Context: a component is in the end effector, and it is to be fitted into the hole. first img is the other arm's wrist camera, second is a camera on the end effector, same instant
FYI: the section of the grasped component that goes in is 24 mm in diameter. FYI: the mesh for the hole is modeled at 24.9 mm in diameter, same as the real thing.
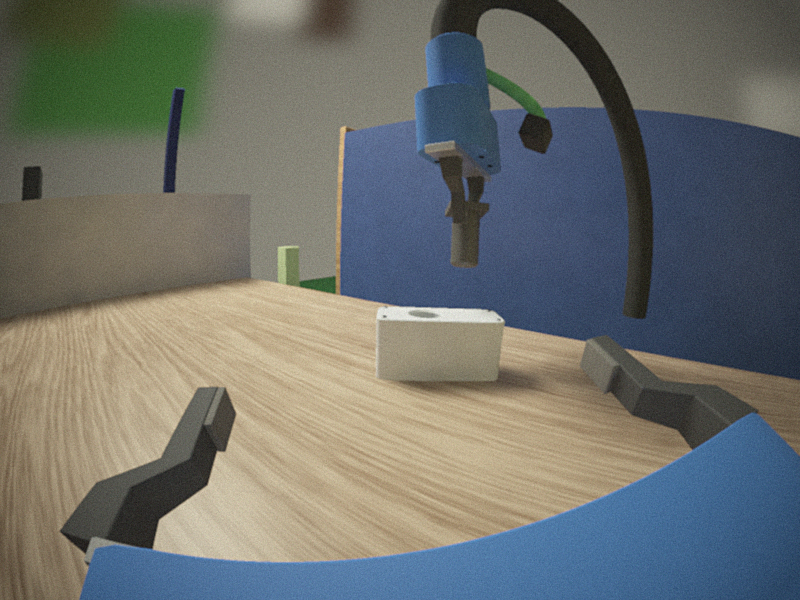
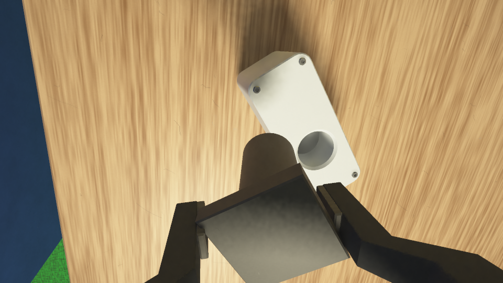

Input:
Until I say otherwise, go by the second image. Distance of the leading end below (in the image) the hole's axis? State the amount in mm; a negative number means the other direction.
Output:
-15.0
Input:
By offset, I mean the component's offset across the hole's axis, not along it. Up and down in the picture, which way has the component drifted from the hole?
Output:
Up
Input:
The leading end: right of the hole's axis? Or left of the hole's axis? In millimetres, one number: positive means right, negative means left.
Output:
-41.6
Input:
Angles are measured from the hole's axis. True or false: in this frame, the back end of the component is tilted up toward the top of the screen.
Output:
False
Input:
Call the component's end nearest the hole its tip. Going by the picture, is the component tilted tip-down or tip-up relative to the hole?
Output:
tip-up
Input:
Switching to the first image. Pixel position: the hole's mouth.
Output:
(425, 313)
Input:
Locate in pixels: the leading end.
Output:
(464, 266)
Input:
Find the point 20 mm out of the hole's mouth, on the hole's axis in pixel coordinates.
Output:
(426, 288)
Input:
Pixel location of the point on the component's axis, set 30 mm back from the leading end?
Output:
(465, 232)
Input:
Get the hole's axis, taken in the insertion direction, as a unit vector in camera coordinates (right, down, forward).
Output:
[-0.04, 0.98, 0.21]
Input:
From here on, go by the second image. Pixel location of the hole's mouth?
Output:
(317, 150)
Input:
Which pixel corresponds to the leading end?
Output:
(268, 154)
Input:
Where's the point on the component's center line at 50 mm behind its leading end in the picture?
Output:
(274, 233)
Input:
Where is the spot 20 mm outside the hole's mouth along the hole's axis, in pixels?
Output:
(331, 163)
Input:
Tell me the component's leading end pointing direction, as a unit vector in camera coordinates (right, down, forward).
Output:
[0.03, -0.43, 0.90]
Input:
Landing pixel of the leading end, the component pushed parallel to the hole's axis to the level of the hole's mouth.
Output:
(253, 131)
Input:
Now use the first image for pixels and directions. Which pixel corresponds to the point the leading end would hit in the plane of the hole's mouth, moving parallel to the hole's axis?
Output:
(461, 306)
